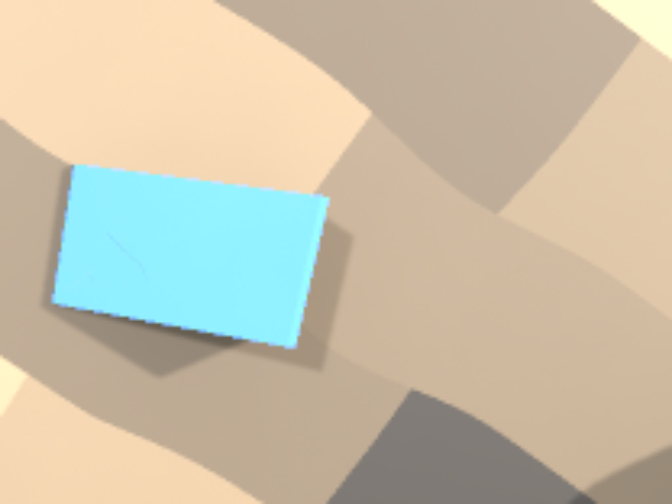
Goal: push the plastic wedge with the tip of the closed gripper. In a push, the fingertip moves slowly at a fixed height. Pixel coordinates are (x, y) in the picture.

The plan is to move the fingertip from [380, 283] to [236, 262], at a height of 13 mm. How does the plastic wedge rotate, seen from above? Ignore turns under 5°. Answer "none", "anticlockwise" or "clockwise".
none
